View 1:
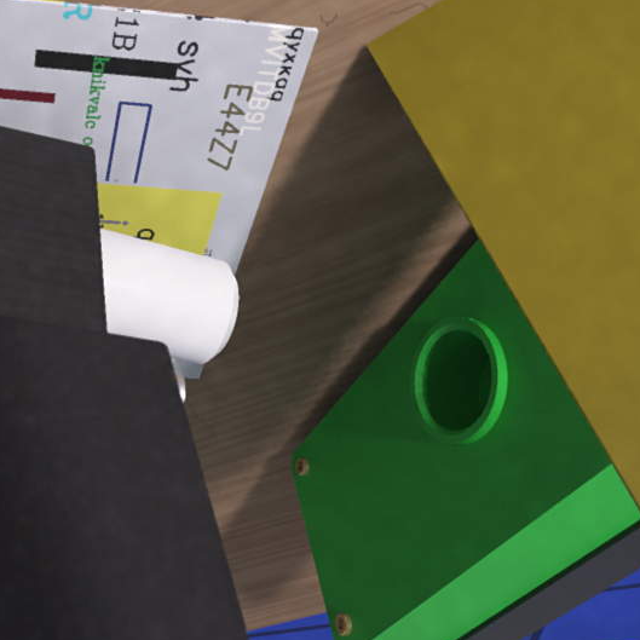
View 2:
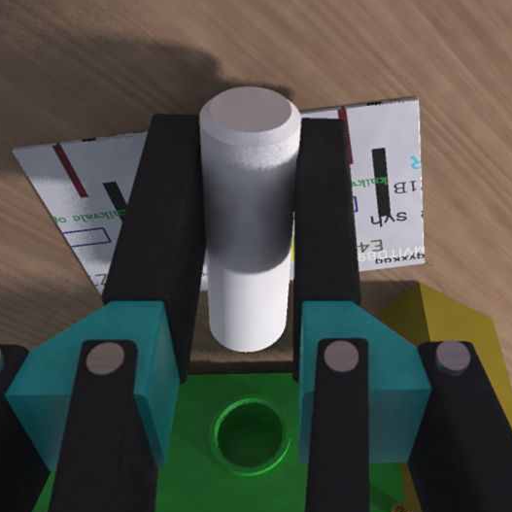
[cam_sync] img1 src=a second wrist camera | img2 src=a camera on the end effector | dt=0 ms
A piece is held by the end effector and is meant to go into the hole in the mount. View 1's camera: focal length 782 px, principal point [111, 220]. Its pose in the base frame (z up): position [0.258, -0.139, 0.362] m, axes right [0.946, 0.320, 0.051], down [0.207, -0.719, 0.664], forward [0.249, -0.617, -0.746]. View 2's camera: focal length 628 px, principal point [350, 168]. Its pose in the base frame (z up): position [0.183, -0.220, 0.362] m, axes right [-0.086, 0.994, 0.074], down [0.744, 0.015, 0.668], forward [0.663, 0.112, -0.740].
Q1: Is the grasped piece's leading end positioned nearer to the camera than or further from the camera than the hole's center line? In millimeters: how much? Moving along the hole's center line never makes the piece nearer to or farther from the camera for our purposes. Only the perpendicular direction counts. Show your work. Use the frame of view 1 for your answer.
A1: View 1: leading end at [219, 314], hole at [450, 378]
View 2: leading end at [248, 324], hole at [250, 431]
Let g be the gap along the axis, d the offset away from view 1's camera, and s the offset downward in view 1
s ≈ -3.4 mm
In view 1 it looks 36.8 mm out along the axis: 0.77 g + 0.63 d + 0.01 s = 36.8
In view 2 it looks 0.5 mm across the axis (right is positive): -0.66 d - 0.76 s = 0.5
Solving: g = 45.3 mm, d = 3.2 mm
Answer: Further, 3.2 mm

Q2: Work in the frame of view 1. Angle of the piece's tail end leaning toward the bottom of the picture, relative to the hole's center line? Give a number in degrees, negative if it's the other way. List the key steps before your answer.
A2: Leading end at [219, 314]
20 mm back along its center line: [108, 286]
If it were straight, that would be at [107, 292]
The difference has a component of 6.3 px toward the top of the picture
At about 6.12 px/mm, that's 6.3 / 6.12 = 1.0 mm
Its tail end leans asin(1.0 / 20) = 3° that way, so its leading end points toward the bottom of the picture
Answer: -3
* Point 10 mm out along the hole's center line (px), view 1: [403, 369]
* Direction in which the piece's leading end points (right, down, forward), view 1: [0.94, 0.26, 0.23]
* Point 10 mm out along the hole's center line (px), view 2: [249, 414]
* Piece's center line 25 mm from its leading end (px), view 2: [249, 251]
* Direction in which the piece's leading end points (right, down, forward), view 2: [-0.11, 0.77, 0.63]
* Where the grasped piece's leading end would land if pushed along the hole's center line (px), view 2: [251, 415]
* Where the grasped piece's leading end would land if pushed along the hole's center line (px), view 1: [441, 357]
